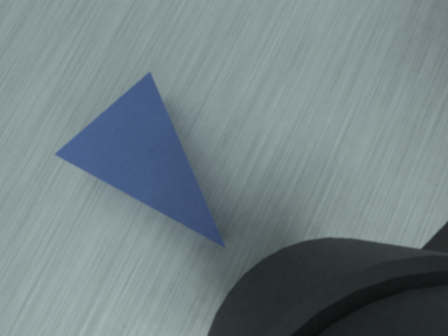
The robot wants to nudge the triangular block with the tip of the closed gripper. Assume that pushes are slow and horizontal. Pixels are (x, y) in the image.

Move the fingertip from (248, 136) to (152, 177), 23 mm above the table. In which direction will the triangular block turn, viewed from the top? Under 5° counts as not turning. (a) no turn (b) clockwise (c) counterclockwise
b

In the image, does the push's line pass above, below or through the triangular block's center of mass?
Below it

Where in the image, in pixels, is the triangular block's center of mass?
(149, 162)

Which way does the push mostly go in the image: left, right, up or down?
left
